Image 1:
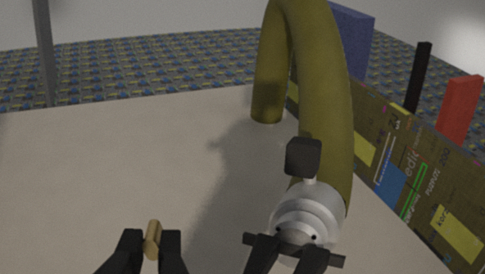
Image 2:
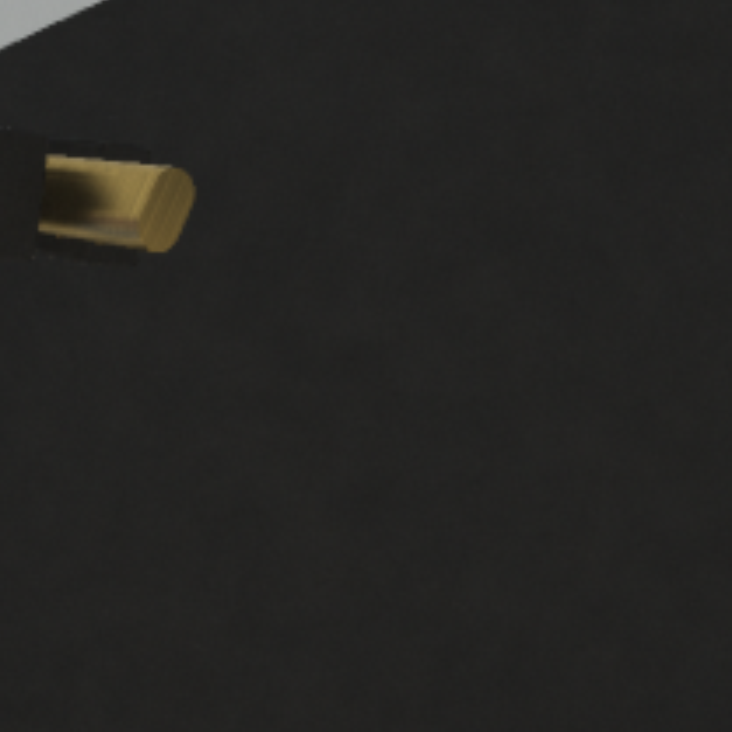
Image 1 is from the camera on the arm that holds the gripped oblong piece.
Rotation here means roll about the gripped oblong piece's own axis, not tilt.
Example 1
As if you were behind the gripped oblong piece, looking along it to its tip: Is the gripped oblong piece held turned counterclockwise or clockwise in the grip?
counterclockwise
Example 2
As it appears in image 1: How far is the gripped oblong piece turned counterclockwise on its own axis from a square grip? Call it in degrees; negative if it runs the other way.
23
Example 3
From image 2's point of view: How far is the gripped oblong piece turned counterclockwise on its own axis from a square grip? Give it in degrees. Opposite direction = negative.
-23
